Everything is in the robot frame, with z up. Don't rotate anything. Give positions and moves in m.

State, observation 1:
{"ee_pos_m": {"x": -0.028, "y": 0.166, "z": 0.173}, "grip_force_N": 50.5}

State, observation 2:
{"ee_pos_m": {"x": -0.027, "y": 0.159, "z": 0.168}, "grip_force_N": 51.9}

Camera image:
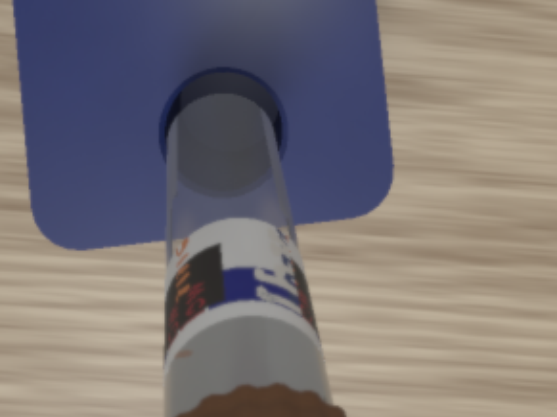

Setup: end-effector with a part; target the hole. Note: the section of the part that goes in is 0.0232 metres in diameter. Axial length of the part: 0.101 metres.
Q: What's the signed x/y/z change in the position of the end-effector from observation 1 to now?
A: {"x": 0.001, "y": -0.007, "z": -0.005}

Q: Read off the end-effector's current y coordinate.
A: 0.159

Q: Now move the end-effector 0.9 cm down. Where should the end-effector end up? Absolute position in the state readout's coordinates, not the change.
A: {"x": -0.027, "y": 0.159, "z": 0.159}
